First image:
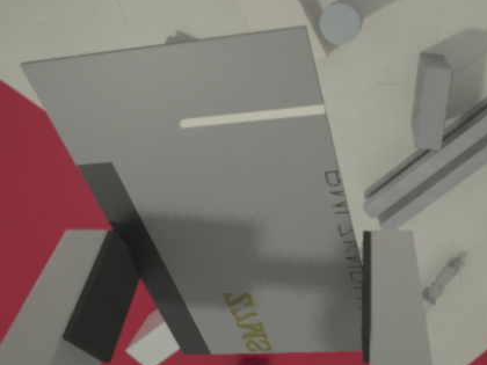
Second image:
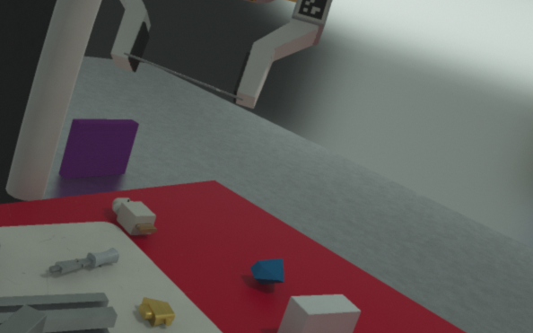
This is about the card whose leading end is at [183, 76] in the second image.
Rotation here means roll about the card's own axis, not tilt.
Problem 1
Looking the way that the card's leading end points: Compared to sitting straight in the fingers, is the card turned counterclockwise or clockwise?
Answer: counterclockwise
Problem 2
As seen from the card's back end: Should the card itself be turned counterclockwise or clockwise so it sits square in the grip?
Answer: clockwise
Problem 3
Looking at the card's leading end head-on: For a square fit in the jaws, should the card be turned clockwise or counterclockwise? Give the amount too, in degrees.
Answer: counterclockwise, 5°
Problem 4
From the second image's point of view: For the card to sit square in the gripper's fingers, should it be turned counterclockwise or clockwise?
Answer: counterclockwise
